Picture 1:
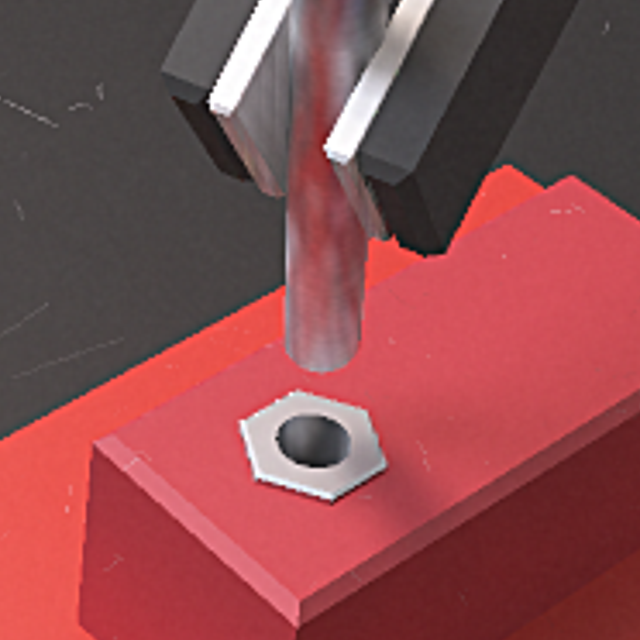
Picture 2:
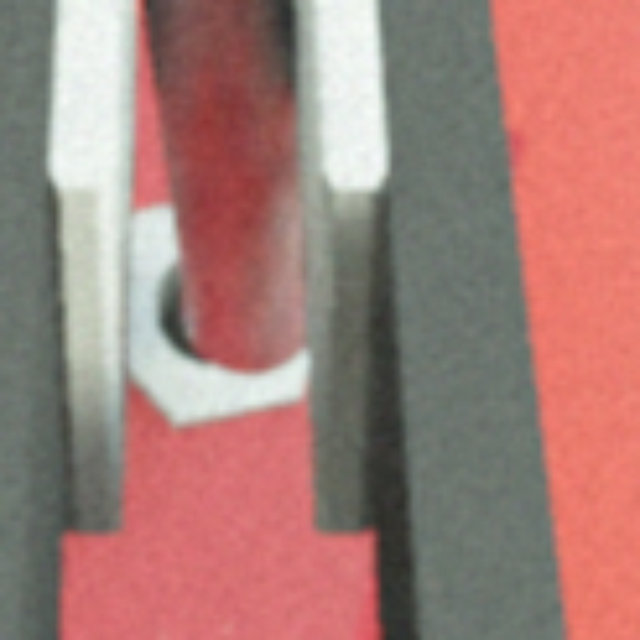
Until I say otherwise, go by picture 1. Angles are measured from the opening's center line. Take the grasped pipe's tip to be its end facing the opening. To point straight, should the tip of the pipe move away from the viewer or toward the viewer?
toward

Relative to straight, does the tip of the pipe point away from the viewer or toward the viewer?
away

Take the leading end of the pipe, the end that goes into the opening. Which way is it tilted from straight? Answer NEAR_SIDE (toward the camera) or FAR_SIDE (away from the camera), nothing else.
FAR_SIDE

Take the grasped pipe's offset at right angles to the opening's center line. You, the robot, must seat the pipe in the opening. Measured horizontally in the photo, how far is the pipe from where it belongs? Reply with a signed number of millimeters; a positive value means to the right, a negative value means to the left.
-1.1 mm

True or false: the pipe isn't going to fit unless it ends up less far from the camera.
True

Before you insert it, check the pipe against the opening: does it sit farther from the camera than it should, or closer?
Farther

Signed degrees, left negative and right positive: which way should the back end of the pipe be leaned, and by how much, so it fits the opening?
+3.7°
